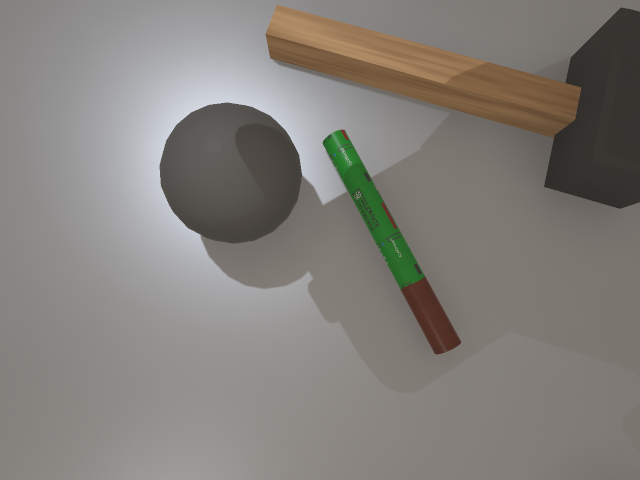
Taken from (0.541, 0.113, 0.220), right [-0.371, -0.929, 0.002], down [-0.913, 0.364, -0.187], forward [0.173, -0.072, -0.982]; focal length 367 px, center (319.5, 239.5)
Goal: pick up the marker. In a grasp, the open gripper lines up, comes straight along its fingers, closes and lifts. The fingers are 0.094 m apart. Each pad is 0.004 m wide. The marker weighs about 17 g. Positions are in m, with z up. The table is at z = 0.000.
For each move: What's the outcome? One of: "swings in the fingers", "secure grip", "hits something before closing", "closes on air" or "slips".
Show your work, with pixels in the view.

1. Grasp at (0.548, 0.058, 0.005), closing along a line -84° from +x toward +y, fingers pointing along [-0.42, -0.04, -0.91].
Open fingertips: (330, 301) and (468, 227)
Their height above the table: 0.005 m
Way in: clear.
The fingers overlap it by 0.013 m from their tips.
Width at the pads: 0.015 m
Once gripped, the pads press on it head-on.
Weight: about 17 g
Center of mass: (388, 237)
The pads can hold that.
Answer: secure grip
